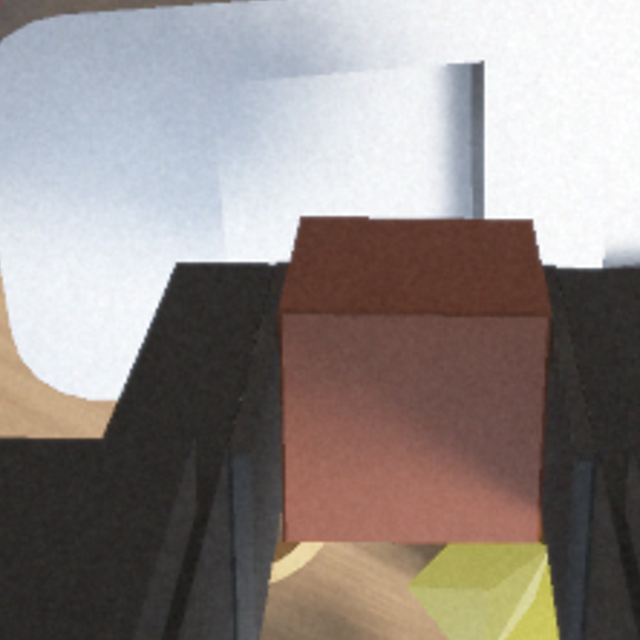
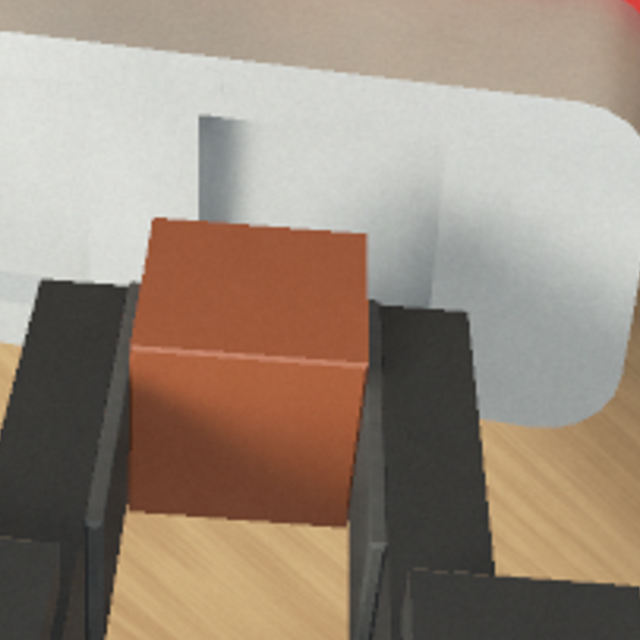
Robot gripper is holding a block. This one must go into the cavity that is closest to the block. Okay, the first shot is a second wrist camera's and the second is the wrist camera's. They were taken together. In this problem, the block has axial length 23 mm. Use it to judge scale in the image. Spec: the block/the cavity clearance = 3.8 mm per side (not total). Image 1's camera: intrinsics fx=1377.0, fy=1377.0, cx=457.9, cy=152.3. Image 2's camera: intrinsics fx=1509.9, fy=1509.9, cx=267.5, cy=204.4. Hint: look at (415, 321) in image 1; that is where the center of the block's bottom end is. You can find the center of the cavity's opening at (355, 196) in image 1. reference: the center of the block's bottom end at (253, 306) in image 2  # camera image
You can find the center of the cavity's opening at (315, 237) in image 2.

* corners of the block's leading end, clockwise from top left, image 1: (300, 214), (533, 218), (523, 422), (303, 419)
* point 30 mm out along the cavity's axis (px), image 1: (397, 323)
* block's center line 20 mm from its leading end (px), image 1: (413, 417)
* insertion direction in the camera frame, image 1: [-0.21, -0.40, 0.89]
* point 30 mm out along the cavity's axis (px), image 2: (264, 370)
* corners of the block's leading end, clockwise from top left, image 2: (153, 215), (366, 231), (346, 390), (148, 375)
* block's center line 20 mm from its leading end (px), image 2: (244, 425)
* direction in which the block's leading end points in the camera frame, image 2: [0.04, -0.58, 0.81]
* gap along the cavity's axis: 23.4 mm
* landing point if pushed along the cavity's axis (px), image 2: (294, 207)
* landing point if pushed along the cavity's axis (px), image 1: (380, 224)
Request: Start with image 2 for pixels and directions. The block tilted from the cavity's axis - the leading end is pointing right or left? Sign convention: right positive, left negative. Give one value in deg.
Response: -11.5
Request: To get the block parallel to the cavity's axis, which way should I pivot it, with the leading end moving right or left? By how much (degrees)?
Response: right, 11.5°
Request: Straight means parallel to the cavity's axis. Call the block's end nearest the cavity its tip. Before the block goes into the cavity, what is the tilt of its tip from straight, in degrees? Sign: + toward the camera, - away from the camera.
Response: +1.7°
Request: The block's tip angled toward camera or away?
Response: toward
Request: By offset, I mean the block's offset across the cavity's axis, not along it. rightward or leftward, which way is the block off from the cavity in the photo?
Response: leftward
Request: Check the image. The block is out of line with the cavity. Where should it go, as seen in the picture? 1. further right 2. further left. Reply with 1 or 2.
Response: 1
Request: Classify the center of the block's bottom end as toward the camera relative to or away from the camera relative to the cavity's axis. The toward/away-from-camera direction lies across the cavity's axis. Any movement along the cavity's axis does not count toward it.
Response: toward
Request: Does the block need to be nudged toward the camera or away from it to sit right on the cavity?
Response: Away from it
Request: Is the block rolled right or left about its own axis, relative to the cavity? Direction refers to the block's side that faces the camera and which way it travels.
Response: right
